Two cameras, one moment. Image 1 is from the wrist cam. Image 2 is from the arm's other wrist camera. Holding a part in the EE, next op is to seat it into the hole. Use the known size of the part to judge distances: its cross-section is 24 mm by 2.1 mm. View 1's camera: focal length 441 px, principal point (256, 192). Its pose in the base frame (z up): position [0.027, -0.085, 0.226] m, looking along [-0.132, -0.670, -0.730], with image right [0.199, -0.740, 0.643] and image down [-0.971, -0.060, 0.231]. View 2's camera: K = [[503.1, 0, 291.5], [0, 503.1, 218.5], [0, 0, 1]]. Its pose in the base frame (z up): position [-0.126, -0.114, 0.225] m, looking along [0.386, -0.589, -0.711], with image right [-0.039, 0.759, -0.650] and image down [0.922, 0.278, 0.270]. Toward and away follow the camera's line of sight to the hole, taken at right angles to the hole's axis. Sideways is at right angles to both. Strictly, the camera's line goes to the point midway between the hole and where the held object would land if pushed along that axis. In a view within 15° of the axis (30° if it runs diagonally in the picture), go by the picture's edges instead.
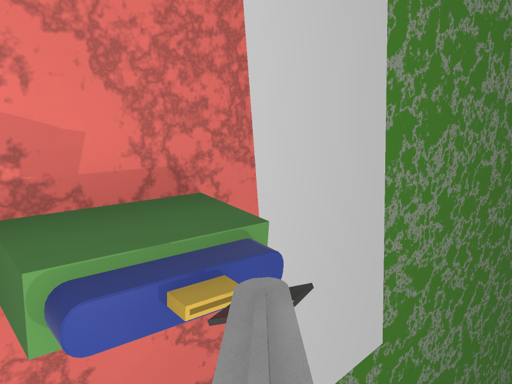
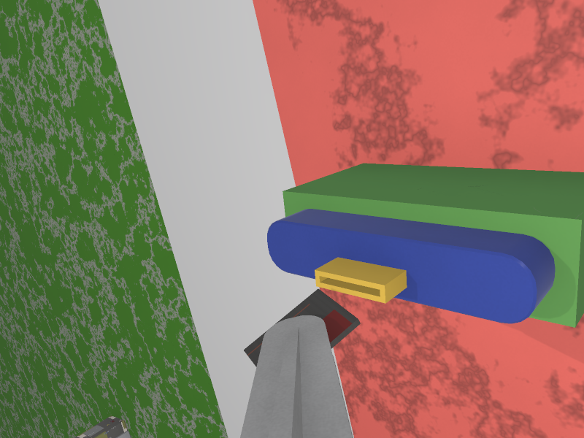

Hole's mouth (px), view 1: (216, 303)
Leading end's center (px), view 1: (225, 310)
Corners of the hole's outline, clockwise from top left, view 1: (189, 309), (240, 292), (240, 298), (189, 315)
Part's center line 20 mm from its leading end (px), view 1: (271, 302)
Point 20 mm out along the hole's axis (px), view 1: (248, 326)
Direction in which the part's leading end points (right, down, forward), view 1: [-0.84, 0.27, 0.47]
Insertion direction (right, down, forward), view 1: [-0.64, -0.23, 0.73]
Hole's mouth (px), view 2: (348, 285)
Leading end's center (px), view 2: (338, 304)
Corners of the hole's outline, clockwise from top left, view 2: (319, 275), (379, 289), (380, 296), (319, 282)
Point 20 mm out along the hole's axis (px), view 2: (311, 309)
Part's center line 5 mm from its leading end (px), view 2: (326, 314)
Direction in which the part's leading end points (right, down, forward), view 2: [0.77, -0.59, 0.23]
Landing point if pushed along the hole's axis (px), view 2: (354, 293)
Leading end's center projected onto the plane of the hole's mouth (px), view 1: (211, 300)
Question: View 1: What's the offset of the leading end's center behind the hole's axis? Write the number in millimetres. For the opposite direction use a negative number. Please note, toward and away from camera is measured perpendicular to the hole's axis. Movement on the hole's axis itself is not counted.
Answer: -3
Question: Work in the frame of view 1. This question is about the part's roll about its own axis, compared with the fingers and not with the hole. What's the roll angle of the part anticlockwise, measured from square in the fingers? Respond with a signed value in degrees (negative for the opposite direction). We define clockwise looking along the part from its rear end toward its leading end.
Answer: -8.0
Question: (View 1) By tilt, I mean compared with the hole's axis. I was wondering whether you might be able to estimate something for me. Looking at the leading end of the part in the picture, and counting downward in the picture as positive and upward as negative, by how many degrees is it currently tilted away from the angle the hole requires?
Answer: +34.6°
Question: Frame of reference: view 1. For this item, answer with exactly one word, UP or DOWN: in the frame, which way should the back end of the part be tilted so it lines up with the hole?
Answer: DOWN
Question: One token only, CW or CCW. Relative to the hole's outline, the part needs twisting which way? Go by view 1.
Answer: CW
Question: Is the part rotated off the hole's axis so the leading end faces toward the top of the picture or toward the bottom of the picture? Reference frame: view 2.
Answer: Up
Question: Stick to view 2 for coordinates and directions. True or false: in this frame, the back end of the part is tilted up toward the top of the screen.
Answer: False
